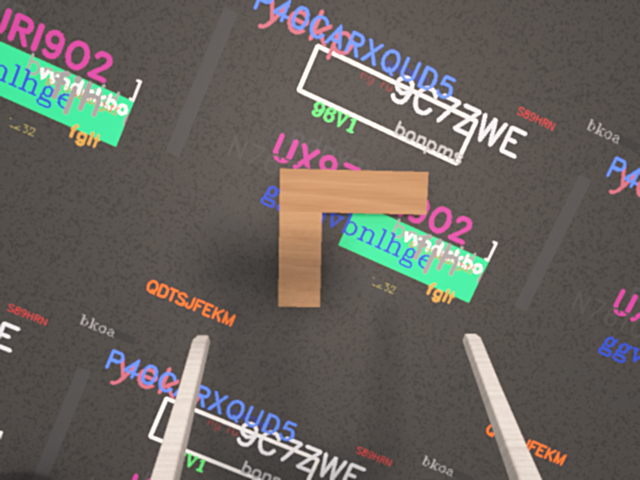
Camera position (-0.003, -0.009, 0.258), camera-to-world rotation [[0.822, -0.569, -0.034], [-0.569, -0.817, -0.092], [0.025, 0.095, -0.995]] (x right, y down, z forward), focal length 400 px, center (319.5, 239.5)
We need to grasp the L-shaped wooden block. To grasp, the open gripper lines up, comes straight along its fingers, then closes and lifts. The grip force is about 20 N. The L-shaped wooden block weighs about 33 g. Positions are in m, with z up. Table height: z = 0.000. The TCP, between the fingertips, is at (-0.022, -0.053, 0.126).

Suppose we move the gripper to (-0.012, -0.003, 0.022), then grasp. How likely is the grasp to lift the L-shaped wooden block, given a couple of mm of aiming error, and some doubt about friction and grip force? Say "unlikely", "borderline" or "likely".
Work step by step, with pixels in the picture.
Open fingertips: (217, 202) and (365, 202)
Their height above the table: 0.022 m
Way in: clear.
Between the pads: nothing. They close 0.008 m short of it.
Answer: unlikely
